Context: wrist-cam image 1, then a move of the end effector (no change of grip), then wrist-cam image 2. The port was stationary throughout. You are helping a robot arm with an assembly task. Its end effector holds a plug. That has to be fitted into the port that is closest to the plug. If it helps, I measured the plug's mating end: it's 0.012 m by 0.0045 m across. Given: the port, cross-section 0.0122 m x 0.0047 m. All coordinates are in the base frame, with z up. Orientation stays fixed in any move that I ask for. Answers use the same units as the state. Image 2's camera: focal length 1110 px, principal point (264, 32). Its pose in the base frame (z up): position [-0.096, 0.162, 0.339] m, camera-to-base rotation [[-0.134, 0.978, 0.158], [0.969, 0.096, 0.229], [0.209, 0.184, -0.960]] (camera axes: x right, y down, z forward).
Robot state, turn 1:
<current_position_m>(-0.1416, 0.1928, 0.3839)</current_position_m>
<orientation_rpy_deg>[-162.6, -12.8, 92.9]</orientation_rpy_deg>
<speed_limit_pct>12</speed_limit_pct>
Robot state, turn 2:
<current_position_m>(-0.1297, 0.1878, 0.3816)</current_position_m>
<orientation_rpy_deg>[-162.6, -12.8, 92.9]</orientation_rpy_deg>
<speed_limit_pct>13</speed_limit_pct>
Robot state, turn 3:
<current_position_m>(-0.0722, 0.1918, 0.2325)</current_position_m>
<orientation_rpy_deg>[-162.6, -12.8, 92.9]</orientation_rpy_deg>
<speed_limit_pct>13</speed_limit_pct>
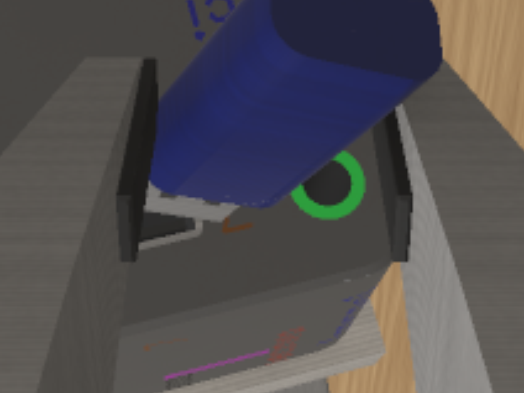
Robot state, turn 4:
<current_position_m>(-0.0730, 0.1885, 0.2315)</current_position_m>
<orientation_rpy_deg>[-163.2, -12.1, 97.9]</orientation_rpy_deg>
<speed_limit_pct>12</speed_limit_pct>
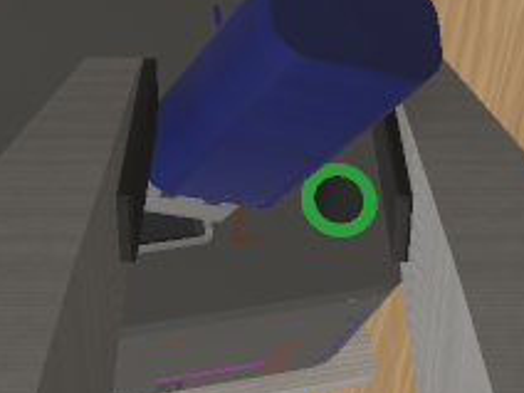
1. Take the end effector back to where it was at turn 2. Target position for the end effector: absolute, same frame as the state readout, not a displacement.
(-0.1297, 0.1878, 0.3816)
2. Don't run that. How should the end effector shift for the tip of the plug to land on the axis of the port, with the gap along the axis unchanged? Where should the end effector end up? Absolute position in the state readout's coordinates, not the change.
(-0.0763, 0.1877, 0.2288)
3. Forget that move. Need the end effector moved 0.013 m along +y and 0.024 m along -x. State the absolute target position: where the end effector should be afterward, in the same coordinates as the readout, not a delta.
(-0.0970, 0.2015, 0.2315)
